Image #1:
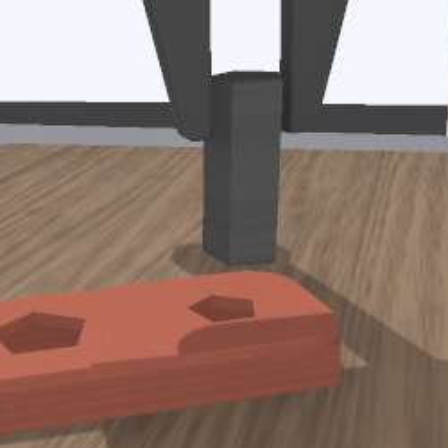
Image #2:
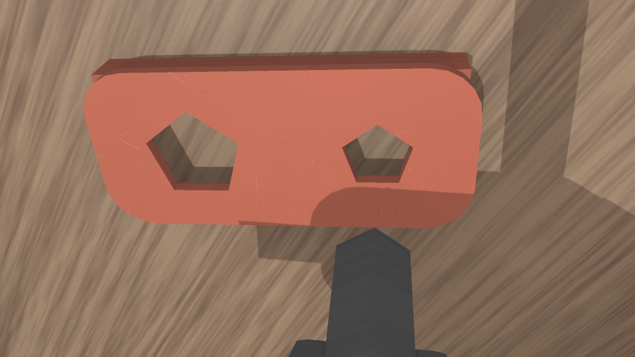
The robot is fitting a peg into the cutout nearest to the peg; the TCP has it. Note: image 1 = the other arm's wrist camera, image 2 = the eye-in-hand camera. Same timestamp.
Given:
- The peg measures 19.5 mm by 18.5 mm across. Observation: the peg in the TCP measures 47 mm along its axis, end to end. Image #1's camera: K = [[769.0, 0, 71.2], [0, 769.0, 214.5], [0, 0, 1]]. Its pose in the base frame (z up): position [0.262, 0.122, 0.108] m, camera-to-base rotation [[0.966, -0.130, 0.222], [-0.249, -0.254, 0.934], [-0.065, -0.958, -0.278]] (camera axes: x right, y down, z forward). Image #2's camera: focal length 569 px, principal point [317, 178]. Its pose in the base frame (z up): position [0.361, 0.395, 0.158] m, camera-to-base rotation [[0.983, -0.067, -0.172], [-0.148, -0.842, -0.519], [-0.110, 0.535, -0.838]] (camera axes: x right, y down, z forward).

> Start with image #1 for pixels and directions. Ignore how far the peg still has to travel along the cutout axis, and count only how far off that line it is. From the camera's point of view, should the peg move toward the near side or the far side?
Toward the far side.
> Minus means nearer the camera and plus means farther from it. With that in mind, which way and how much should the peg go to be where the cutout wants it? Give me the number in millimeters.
+16.4 mm
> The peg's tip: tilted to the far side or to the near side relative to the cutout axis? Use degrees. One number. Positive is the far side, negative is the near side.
2
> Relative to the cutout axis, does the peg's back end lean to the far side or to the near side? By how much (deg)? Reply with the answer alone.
2° to the near side
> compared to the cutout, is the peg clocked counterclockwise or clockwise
clockwise
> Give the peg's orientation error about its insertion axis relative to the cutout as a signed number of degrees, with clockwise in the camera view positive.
4°
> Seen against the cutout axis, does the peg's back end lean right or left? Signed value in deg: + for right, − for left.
1
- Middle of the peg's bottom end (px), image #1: [242, 254]
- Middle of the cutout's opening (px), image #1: [223, 308]
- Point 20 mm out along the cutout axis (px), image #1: [223, 242]
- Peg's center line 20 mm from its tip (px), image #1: [244, 180]
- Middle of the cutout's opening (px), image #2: [377, 157]
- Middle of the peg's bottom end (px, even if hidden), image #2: [372, 254]
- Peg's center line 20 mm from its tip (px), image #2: [370, 311]
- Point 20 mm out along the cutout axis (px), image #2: [375, 196]
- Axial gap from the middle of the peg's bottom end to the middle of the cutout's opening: 22.5 mm
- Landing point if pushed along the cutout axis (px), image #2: [374, 206]
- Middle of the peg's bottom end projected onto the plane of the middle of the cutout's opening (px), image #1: [242, 332]
